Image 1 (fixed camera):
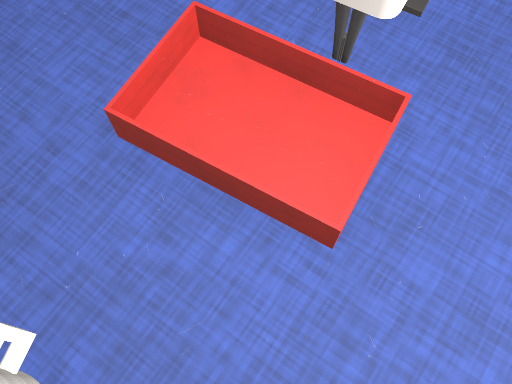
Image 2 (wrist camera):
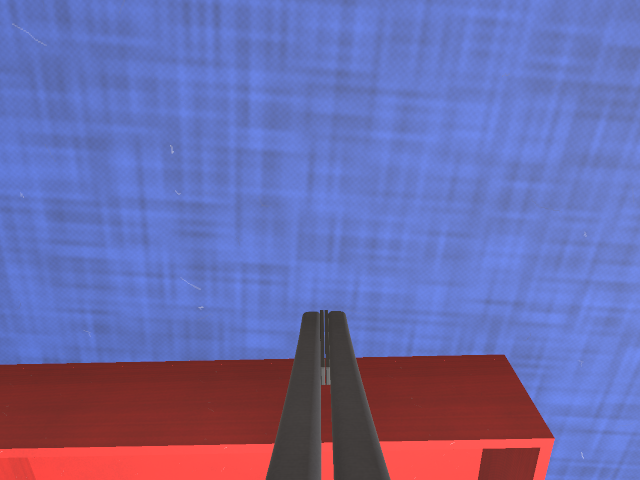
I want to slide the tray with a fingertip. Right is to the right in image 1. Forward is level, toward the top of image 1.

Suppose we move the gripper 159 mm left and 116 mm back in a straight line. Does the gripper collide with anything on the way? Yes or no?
Yes
